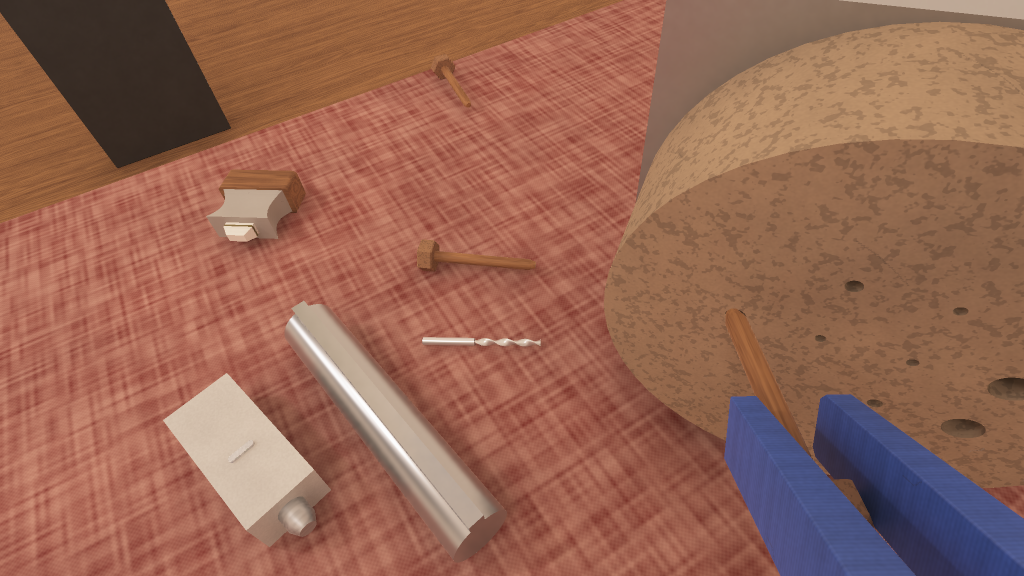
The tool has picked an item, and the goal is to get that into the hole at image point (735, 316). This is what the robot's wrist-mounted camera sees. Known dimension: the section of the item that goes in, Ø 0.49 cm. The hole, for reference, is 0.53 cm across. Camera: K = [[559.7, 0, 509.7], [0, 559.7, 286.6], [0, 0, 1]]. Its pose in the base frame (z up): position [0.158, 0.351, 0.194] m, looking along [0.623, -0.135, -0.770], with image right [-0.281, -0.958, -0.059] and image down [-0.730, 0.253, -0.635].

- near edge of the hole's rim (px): [736, 309]
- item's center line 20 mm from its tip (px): [761, 379]
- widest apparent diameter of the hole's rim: 22 px
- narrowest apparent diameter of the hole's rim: 13 px
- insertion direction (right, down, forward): [0.38, -0.73, 0.57]
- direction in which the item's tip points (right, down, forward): [0.00, -0.65, 0.76]
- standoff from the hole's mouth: 8.6 mm
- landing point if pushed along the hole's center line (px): [737, 286]
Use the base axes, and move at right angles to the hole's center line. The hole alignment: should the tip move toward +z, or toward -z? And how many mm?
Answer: 11.2 mm -z
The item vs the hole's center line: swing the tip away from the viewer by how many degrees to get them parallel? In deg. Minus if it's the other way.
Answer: -7.6
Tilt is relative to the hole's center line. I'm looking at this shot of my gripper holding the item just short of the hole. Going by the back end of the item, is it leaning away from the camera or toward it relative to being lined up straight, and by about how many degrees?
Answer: Toward the camera, 7.6°
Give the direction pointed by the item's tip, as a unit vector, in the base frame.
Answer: [0.95, -0.26, -0.17]
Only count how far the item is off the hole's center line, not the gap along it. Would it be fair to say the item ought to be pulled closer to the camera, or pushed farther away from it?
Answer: pushed
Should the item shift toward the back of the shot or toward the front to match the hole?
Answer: Toward the back
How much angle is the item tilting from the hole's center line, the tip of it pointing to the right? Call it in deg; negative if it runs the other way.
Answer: -23.9
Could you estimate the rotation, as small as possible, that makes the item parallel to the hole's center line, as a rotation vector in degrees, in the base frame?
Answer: [-6, -8, -23]
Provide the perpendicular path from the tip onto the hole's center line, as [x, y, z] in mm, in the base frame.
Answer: [-1.4, -1.7, -11.2]
